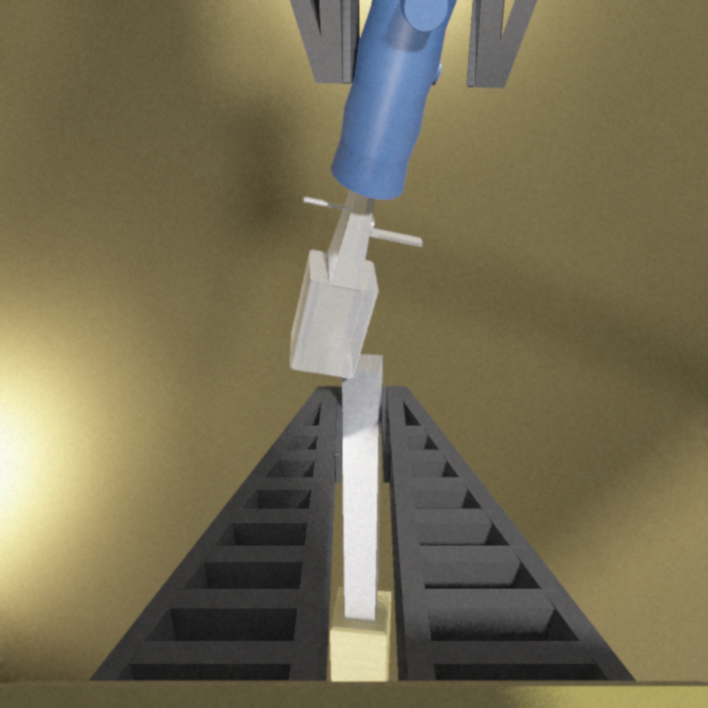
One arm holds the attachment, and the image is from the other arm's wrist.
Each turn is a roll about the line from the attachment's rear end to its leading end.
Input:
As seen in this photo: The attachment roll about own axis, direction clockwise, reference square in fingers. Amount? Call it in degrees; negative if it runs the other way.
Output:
-16
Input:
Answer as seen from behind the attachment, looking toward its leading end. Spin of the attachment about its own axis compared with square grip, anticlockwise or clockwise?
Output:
Anticlockwise
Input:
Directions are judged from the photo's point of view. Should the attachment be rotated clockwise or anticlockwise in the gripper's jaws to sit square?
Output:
Clockwise
